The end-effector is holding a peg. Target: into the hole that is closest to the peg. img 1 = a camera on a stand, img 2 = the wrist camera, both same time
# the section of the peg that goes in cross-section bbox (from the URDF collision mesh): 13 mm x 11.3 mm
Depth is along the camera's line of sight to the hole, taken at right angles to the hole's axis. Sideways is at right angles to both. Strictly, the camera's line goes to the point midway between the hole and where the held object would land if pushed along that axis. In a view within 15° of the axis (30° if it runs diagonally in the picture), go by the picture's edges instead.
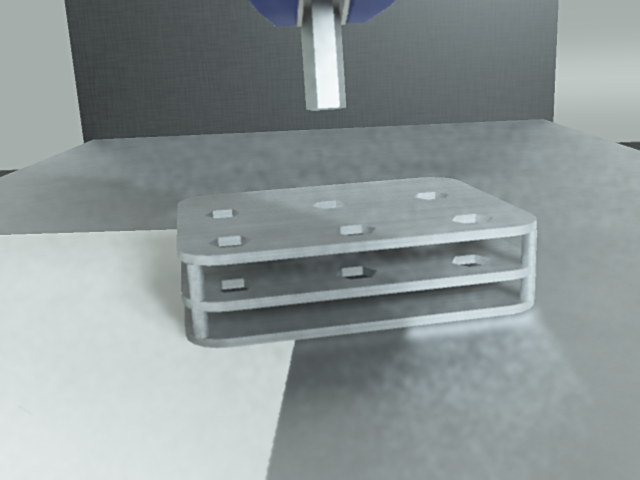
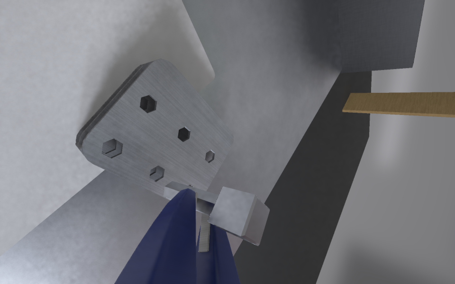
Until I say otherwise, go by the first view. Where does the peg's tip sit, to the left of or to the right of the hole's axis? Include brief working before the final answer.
Tip at (326, 108), hole at (355, 229)
Gap along the axis ≈ 42.3 mm
Pushed straight in, it lands at (331, 234)
Its miss has a component of 23.6 px to the left
Scale that way ≈ 2.92 px/mm
Offset = 23.6 / 2.92 = 8.1 mm
Answer: Left
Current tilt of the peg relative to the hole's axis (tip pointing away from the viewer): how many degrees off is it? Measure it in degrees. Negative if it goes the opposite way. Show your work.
If it were straight, the peg would be seen about 85° from end-on
It's seen about 94° from end-on
Its back end leans 94 - 85 = 9° away from the viewer, so its tip points toward the viewer
Answer: -9
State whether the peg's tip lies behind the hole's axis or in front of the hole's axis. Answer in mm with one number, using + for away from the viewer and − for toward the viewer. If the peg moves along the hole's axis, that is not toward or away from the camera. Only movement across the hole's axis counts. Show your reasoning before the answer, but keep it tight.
The first view: tip at (326, 108), hole at (355, 229)
The second view: tip at (171, 190), hole at (157, 173)
Let g be the gap along the axis, d the offset away from the first view's camera, and s the offset to the right in the first view
s ≈ -8.1 mm
In the first view it looks 39.5 mm out along the axis: 0.97 g + 0.25 d = 39.5
In the second view it looks 4.2 mm across the axis (down is positive): -0.99 d + 0.16 s = 4.2
Solving: g = 42.2 mm, d = -5.6 mm
Answer: -5.6
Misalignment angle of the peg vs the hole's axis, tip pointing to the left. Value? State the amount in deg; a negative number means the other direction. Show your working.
Tip at (326, 108)
30 mm back along its center line: (320, 13)
If it were straight, that would be at (322, 11)
The difference has a component of 2.4 px to the left
At about 3.18 px/mm, that's 2.4 / 3.18 = 0.8 mm
Its back end leans asin(0.8 / 30) = 2° that way, so its tip points to the right
Answer: -2
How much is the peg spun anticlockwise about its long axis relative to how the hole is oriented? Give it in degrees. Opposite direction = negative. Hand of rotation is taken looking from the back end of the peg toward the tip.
-2
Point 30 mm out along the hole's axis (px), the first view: (352, 143)
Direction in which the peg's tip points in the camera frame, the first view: [0.07, 0.99, 0.12]
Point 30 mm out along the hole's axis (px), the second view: (174, 184)
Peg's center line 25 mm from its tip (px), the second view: (195, 199)
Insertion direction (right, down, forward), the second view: [-0.70, -0.16, 0.69]
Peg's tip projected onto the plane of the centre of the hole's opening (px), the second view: (146, 172)
